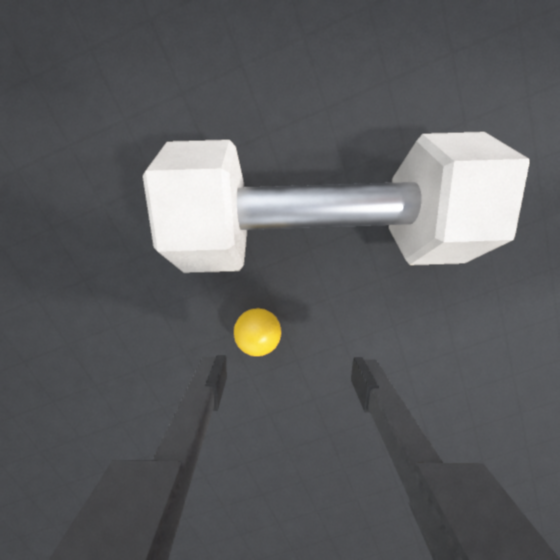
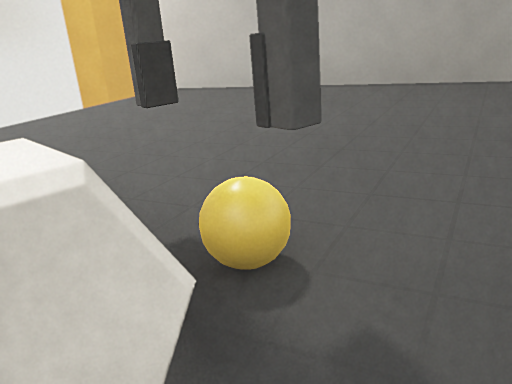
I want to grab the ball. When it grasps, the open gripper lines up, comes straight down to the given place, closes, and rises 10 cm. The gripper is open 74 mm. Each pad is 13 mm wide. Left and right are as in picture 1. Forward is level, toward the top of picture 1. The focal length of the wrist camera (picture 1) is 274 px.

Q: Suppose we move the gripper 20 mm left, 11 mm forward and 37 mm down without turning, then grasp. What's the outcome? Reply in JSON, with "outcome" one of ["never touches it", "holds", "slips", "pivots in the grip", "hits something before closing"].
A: {"outcome": "holds"}

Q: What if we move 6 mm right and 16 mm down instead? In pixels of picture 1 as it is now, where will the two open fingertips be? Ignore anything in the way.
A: (240, 353) and (354, 354)

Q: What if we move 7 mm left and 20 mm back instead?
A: (216, 395) and (337, 397)

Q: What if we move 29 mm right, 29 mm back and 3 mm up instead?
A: (275, 410) and (396, 412)

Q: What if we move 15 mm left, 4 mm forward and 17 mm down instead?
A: (207, 346) and (321, 348)

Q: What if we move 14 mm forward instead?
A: (225, 345) and (353, 347)

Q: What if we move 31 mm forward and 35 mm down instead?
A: (233, 298) and (341, 300)

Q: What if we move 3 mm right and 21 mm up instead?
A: (226, 390) and (368, 392)
